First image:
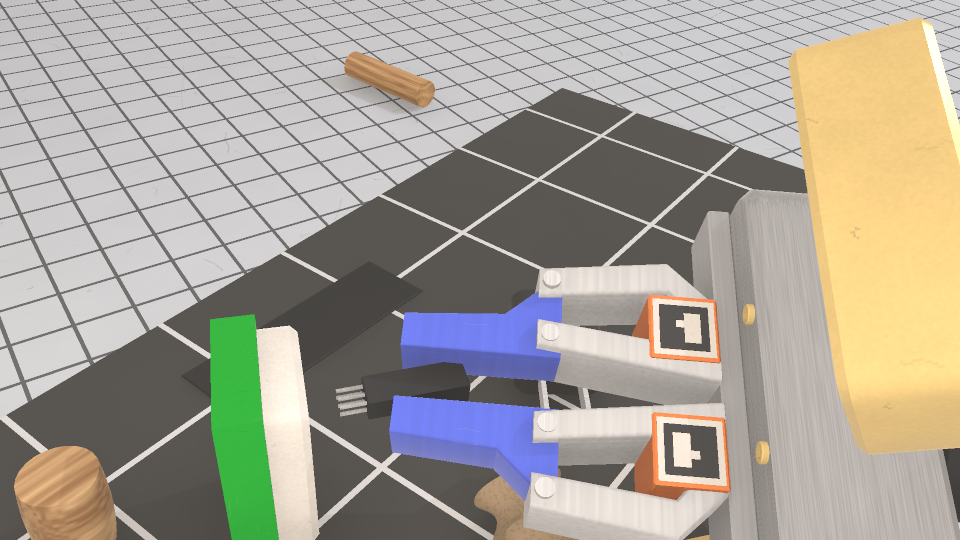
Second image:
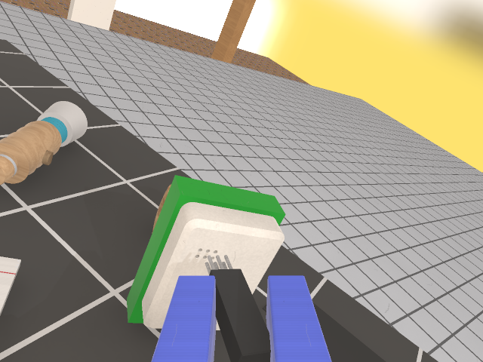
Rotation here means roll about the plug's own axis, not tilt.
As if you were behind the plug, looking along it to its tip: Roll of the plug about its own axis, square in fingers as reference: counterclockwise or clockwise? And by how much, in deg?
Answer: Clockwise, 18°
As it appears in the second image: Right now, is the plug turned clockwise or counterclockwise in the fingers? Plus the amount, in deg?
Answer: Clockwise, 18°
